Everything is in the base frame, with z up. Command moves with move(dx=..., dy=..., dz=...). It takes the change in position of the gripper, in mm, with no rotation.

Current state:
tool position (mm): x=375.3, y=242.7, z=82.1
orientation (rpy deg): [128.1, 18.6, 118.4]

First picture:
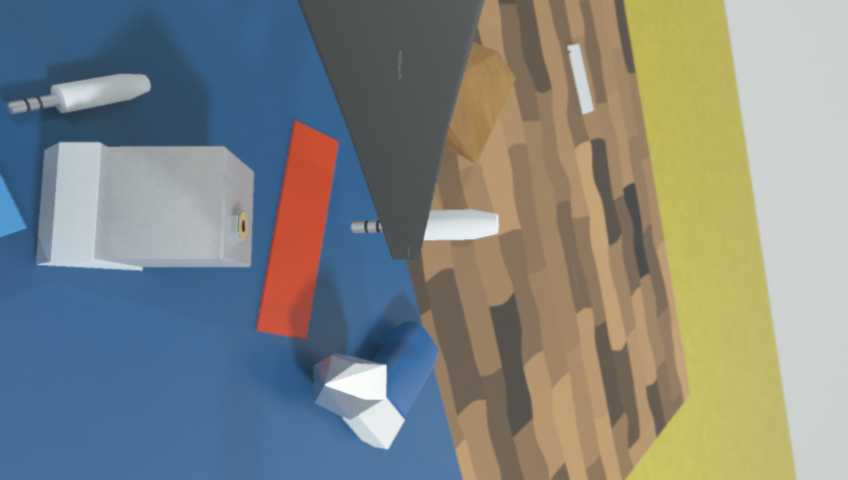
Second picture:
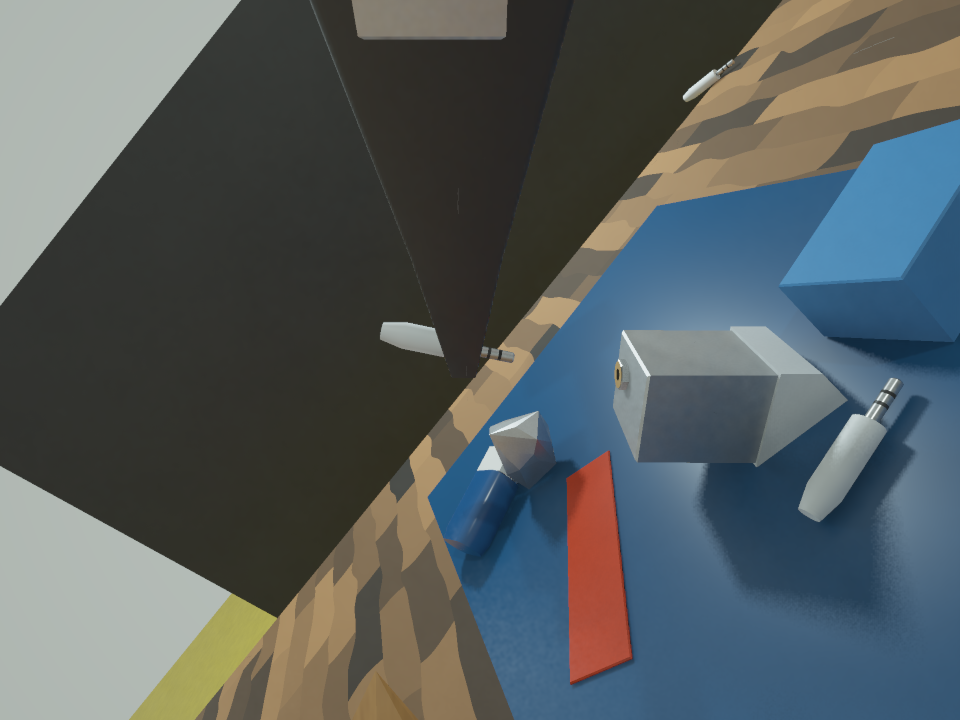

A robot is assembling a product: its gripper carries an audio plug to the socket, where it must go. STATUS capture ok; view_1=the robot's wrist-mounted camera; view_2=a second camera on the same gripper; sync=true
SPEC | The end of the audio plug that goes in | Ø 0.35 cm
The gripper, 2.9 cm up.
move(dx=0.0, dy=0.0, dz=29.0)
